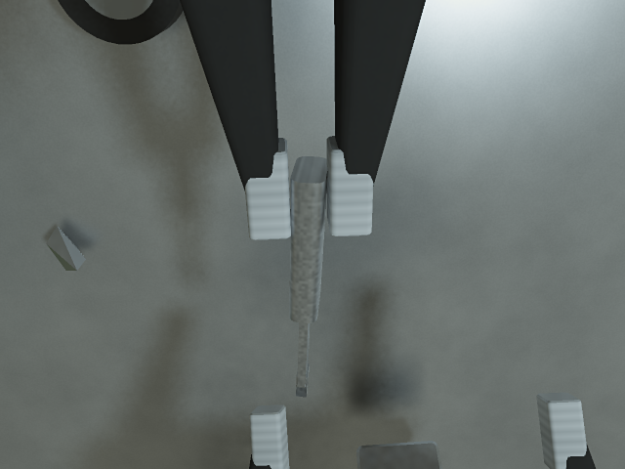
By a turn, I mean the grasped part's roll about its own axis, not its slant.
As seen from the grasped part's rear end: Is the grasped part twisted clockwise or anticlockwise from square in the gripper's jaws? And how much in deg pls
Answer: 8° clockwise
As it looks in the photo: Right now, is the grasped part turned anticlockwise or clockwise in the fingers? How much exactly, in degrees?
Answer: 8° clockwise
